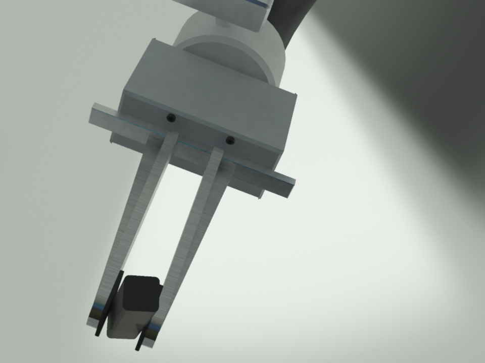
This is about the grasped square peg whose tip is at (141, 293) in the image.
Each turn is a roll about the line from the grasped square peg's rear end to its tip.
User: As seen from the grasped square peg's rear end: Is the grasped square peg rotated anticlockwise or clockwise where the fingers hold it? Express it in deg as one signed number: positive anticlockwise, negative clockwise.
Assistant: -18
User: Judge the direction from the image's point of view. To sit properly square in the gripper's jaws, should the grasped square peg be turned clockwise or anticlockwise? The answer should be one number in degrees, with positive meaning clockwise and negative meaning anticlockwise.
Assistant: +18
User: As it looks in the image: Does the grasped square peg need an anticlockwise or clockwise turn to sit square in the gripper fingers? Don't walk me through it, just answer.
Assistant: clockwise
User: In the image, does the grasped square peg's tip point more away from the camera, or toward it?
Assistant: toward
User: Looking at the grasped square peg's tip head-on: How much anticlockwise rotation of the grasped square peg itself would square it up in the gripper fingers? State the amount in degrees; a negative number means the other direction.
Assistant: -18
